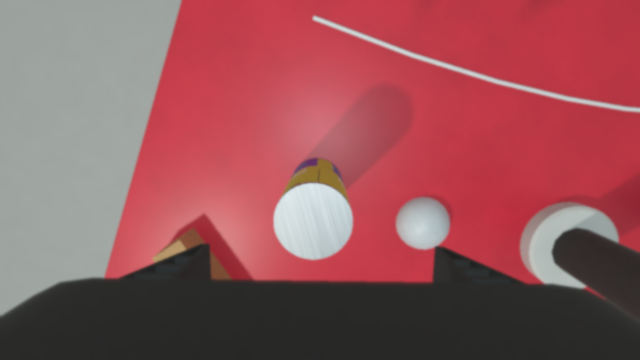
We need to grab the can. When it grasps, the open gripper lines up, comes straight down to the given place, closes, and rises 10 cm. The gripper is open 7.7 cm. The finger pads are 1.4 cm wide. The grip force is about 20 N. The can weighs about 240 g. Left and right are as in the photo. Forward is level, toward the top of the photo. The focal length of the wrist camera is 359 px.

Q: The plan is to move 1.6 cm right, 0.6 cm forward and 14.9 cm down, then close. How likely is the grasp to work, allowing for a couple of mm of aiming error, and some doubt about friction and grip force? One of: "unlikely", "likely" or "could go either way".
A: unlikely

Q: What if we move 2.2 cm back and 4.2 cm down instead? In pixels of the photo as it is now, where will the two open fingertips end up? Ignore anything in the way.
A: [240, 269] and [403, 271]

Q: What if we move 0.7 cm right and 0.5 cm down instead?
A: [233, 257] and [447, 260]

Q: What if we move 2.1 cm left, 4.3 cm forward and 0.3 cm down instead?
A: [141, 137] and [373, 140]

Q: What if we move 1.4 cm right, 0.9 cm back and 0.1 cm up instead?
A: [250, 286] and [471, 289]

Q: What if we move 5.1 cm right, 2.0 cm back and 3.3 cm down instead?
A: [349, 276] and [523, 278]

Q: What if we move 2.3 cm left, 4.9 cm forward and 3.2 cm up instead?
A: [57, 124] and [387, 127]

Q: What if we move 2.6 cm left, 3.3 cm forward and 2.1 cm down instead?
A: [156, 160] and [354, 162]
